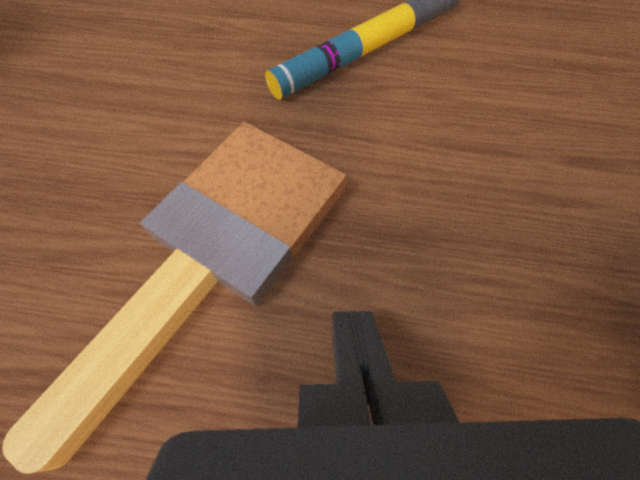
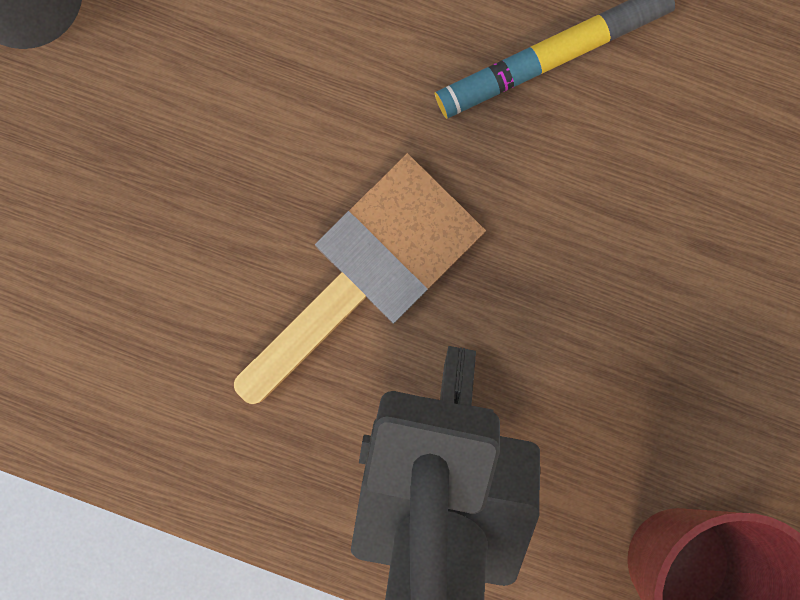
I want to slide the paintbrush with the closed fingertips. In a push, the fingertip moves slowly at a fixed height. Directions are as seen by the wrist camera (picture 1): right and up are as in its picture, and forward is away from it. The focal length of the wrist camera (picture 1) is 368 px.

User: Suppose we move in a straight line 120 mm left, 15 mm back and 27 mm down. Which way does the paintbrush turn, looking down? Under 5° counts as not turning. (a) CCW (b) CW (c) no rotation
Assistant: b
